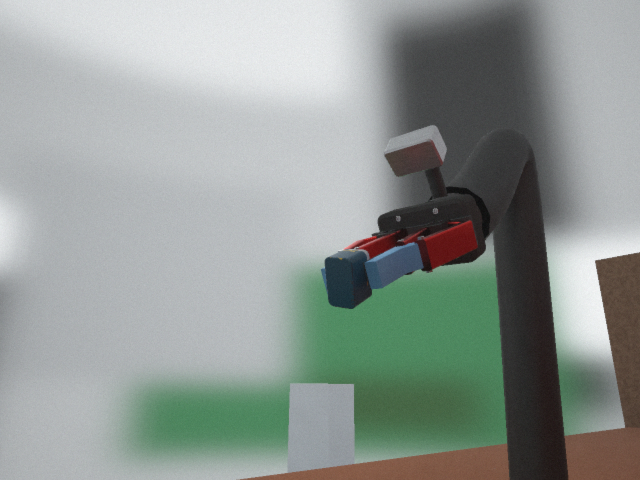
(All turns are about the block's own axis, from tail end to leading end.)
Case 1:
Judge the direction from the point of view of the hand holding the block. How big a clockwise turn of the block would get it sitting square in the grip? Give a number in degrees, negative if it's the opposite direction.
12
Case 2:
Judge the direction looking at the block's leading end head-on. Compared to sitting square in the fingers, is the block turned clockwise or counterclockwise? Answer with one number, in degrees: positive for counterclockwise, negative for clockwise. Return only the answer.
-12
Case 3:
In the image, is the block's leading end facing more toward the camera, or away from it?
Toward
